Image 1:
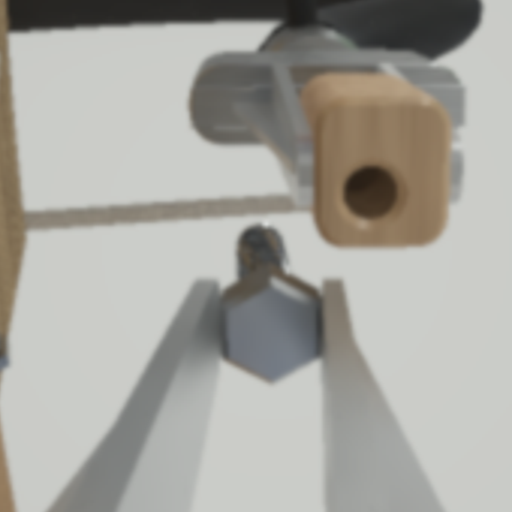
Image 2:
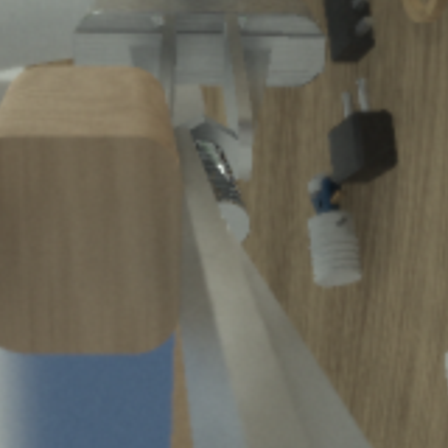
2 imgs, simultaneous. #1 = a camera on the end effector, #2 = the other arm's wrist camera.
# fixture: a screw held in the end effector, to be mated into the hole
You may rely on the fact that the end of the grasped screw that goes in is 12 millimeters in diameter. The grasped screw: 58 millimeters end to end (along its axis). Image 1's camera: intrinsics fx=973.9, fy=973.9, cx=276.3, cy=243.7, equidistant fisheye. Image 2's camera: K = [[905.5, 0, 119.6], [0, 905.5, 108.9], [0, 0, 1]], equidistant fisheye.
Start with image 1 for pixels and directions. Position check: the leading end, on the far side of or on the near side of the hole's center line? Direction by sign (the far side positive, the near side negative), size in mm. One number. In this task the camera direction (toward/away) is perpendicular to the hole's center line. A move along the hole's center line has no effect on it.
3.1
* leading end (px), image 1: [259, 246]
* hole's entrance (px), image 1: [371, 194]
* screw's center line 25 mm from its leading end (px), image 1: [264, 278]
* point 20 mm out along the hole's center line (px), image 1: [384, 214]
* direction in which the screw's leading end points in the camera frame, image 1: [-0.06, -0.28, 0.96]
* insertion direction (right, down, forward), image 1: [-0.05, -0.27, 0.96]
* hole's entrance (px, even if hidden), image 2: [100, 173]
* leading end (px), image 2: [225, 226]
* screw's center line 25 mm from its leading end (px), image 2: [213, 188]
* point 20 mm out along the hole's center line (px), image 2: [102, 146]
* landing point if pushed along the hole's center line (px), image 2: [225, 226]
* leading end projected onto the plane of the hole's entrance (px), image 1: [259, 246]
